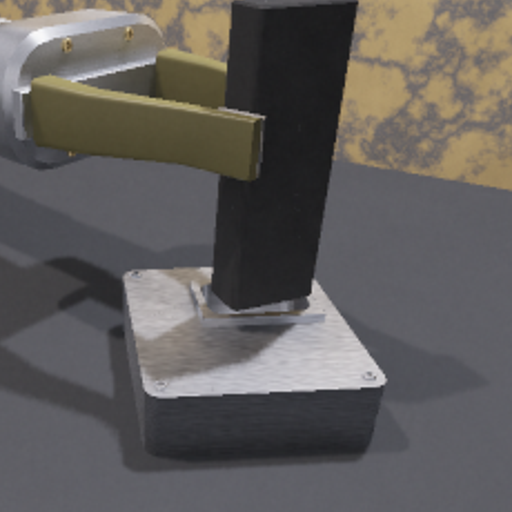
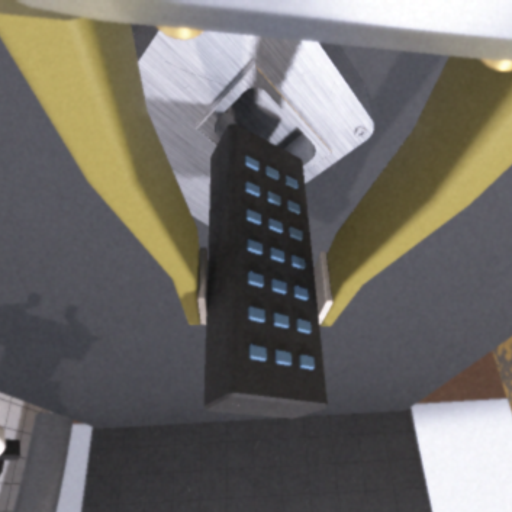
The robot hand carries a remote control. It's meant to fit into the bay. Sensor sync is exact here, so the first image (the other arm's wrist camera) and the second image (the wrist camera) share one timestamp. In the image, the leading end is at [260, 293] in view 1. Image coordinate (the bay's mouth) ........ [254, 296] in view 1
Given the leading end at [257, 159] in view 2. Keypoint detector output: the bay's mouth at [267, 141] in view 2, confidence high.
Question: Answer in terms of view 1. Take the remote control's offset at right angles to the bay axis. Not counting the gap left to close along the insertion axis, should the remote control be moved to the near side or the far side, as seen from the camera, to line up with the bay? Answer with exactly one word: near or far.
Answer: far
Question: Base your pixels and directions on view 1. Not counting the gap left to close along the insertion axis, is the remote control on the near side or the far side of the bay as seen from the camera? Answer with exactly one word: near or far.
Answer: near
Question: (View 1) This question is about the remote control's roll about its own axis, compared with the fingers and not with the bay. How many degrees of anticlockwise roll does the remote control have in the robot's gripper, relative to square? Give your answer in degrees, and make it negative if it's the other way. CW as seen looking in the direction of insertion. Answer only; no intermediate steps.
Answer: -26
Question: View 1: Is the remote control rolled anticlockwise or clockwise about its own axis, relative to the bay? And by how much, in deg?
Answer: Anticlockwise, 16°
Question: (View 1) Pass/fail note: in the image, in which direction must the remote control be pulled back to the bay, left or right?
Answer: Left
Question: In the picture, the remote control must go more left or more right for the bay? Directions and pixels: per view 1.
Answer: More left
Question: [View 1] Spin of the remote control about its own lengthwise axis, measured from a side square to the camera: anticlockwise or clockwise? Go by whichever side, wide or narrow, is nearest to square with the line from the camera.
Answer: Anticlockwise
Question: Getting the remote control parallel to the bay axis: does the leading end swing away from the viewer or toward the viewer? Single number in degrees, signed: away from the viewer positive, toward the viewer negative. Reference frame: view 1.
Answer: -1
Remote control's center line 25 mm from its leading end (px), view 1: [267, 232]
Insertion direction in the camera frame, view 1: [0.02, 0.86, 0.50]
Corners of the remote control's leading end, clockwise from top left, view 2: [231, 122], [302, 160], [278, 190], [211, 158]
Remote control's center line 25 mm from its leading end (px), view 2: [259, 207]
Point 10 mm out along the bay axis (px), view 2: [268, 159]
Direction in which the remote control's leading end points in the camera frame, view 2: [-0.04, -0.93, 0.38]
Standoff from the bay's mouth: 4.8 mm
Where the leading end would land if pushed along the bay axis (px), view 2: [256, 151]
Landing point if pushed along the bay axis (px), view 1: [258, 303]
